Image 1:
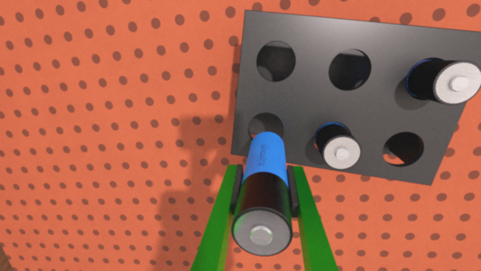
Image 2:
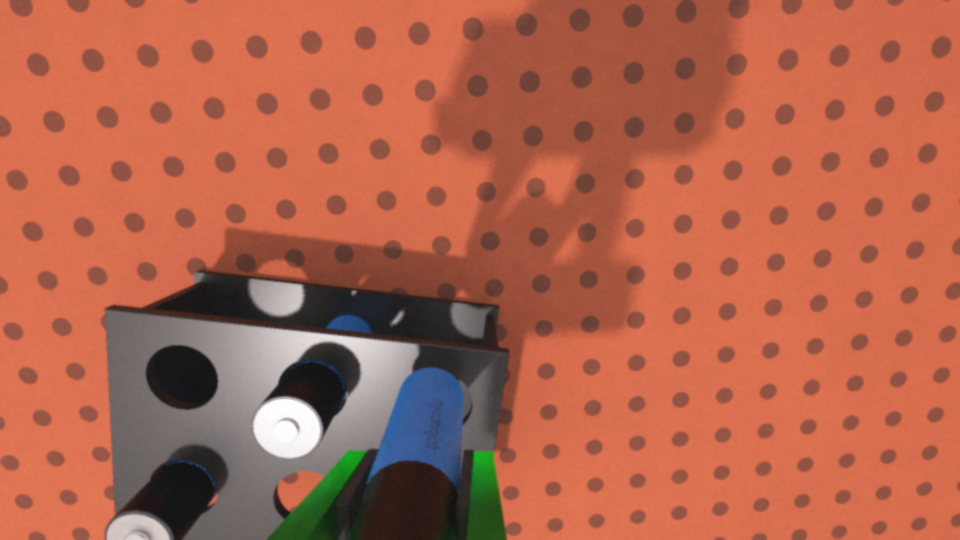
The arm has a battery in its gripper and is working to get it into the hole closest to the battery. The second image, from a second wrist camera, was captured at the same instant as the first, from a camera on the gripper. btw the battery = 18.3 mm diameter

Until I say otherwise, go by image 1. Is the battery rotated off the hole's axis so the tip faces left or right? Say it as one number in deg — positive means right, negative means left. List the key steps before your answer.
Tip at [267, 147]
50 mm back along its center line: [263, 202]
If it were straight, that would be at [261, 197]
The difference has a component of 2.5 px right
At about 2.86 px/mm, that's 2.5 / 2.86 = 0.9 mm
Its tail end leans asin(0.9 / 50) = 1° that way, so its tip points left
So: -1
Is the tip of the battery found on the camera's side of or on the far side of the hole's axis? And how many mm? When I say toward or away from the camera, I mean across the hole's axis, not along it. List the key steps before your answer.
Image 1: tip at [267, 147], hole at [265, 129]
Image 2: tip at [431, 397], hole at [438, 404]
Let g be the gap along the axis, d the offset away from image 1's camera, and s the offset to the right in image 1
s ≈ 2.2 mm
In image 1 it looks 9.2 mm out along the axis: 0.29 g + 0.96 d - 0.03 s = 9.2
In image 2 it looks -1.6 mm out along the axis: 0.49 g - 0.87 d + 0.01 s = -1.6
Solving: g = 9.0 mm, d = 6.9 mm
So: far side, 6.9 mm
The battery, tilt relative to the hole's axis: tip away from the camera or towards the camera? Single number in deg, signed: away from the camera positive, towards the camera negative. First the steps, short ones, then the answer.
Tip at [267, 147]
50 mm back along its center line: [263, 202]
If it were straight, that would be at [261, 197]
The difference has a component of 4.4 px away from the camera
At about 2.44 px/mm, that's 4.4 / 2.44 = 1.8 mm
Its tail end leans asin(1.8 / 50) = 2° that way, so its tip points towards the camera
So: -2
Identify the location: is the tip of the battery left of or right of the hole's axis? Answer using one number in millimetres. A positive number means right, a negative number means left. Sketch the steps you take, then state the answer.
Tip at [267, 147], hole at [265, 129]
Gap along the axis ≈ 9.1 mm
Pushed straight in, it lands at [268, 141]
Its miss has a component of 3.7 px right
Scale that way ≈ 1.72 px/mm
Offset = 3.7 / 1.72 = 2.2 mm
So: +2.2
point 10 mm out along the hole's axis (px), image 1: [264, 135]
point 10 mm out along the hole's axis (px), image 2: [436, 422]
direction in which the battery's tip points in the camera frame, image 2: [-0.02, -0.19, 0.98]
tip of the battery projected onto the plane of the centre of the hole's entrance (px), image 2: [433, 382]
